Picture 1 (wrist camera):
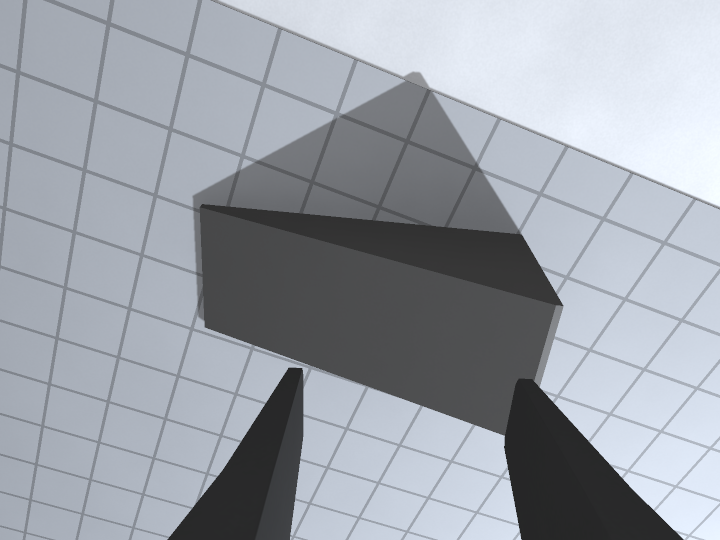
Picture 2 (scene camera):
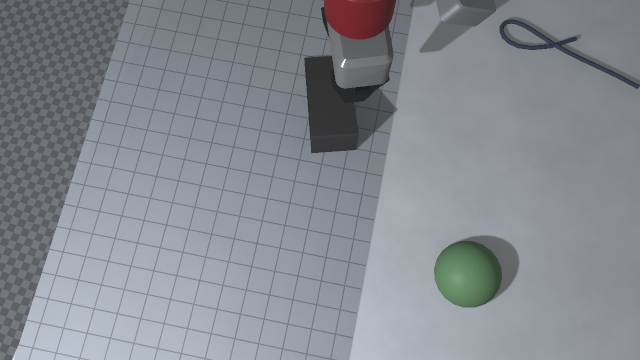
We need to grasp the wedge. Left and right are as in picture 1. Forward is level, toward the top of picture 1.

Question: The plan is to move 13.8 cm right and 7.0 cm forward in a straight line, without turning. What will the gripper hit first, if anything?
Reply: Nothing
